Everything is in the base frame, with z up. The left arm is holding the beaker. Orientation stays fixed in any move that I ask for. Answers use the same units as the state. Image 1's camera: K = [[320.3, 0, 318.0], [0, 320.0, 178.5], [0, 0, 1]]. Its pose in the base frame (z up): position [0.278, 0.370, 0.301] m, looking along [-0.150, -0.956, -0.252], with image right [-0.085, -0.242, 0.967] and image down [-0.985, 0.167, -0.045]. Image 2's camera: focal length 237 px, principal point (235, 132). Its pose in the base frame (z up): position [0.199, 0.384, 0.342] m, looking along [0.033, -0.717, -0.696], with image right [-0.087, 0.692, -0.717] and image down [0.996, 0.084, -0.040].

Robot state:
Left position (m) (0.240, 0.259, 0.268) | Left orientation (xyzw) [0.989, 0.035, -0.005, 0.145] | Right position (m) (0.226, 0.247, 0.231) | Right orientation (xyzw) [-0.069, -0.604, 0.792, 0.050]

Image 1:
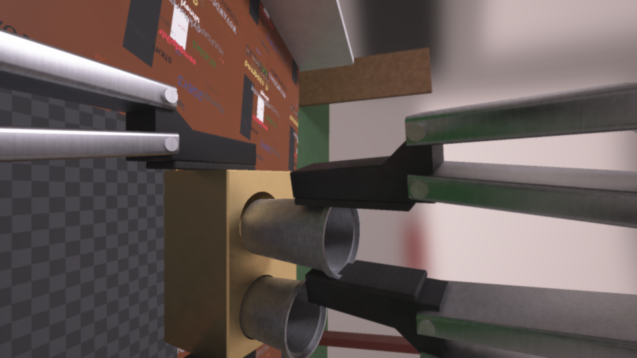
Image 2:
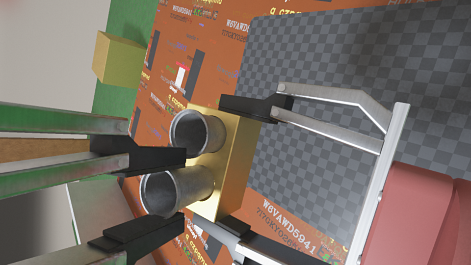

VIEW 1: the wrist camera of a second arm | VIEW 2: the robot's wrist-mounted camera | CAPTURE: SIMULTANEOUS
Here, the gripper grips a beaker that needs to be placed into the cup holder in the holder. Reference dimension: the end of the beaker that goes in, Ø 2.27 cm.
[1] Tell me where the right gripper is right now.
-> (0.226, 0.247, 0.231)

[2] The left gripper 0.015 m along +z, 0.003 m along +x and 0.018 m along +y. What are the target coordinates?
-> (0.243, 0.277, 0.283)

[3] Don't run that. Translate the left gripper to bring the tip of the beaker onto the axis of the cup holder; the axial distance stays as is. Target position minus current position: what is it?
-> (0.001, -0.001, 0.000)
